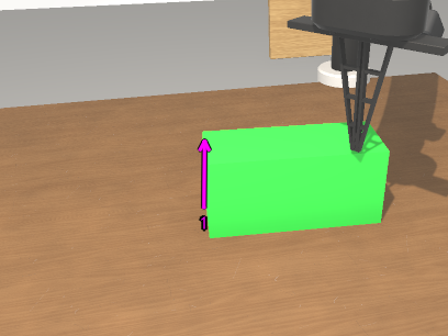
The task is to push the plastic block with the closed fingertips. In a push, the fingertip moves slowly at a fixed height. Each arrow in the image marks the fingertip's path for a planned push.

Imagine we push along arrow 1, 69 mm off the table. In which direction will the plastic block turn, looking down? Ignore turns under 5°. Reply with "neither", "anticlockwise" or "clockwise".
clockwise
